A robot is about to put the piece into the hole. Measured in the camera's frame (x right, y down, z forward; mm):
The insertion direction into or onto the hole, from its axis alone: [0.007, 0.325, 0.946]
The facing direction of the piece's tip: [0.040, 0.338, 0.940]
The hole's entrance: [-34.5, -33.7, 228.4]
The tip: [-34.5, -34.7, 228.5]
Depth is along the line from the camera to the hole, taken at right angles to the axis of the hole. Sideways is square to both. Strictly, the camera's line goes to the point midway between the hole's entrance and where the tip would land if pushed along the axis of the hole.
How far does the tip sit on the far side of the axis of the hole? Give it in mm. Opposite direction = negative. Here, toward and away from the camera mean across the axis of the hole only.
0.9
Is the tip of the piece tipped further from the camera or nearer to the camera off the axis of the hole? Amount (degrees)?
Nearer, 1°
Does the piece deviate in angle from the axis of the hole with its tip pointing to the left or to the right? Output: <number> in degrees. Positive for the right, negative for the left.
2
